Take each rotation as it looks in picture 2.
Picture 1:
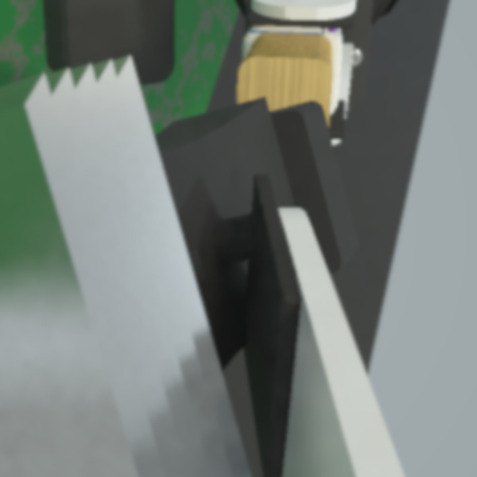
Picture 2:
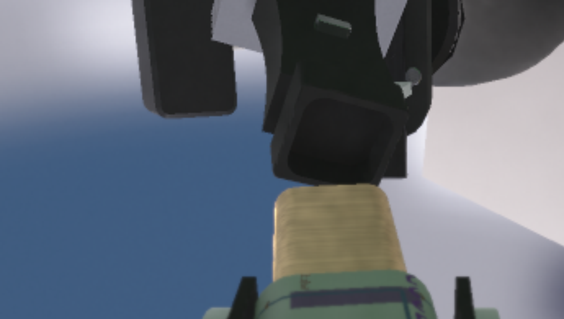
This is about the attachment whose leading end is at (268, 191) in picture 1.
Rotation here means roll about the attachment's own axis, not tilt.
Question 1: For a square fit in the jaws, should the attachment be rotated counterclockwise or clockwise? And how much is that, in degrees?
counterclockwise, 18°
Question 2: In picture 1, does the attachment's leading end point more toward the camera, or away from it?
away
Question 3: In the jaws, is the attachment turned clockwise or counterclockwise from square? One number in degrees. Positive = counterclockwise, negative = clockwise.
-18
